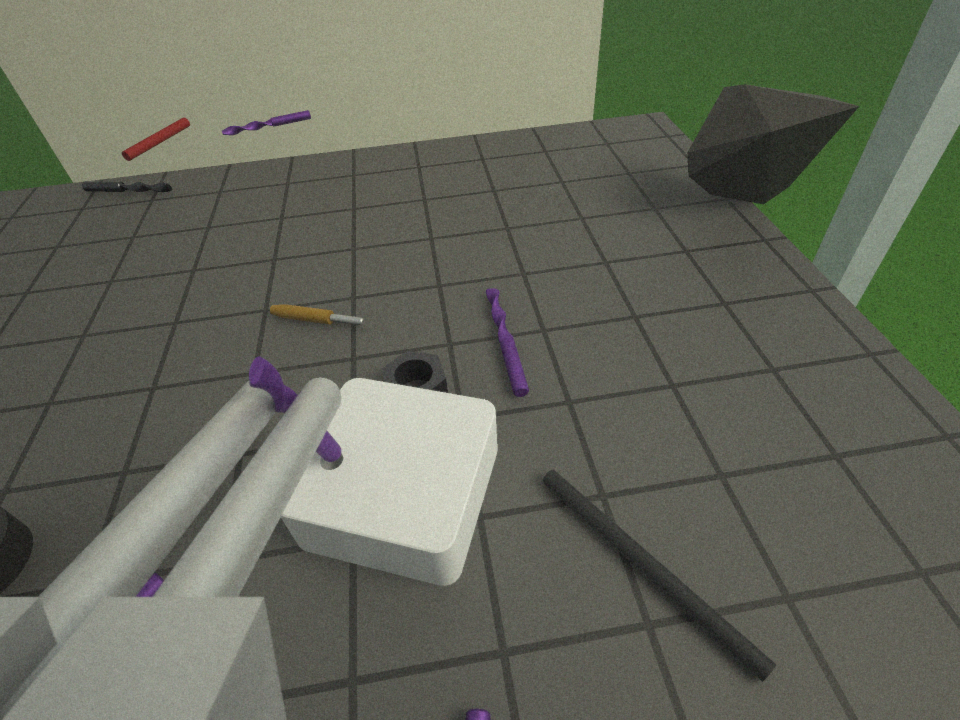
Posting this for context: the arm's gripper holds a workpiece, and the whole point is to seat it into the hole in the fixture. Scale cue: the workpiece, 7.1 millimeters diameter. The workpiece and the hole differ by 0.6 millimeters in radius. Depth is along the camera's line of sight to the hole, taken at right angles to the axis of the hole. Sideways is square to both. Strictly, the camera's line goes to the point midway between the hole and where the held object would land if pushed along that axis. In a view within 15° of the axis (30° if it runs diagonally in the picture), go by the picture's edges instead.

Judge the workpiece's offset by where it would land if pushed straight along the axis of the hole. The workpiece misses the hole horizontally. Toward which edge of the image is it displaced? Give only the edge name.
right

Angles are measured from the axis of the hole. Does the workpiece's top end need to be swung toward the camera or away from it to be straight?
The top end needs to be swung away from the camera.

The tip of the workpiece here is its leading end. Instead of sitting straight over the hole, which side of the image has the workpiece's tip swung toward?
Right

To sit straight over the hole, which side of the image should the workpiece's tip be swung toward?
Left

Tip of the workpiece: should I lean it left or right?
Left.

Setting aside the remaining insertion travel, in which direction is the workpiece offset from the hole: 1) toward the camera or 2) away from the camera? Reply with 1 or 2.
2

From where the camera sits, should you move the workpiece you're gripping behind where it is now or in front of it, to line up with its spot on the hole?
In front
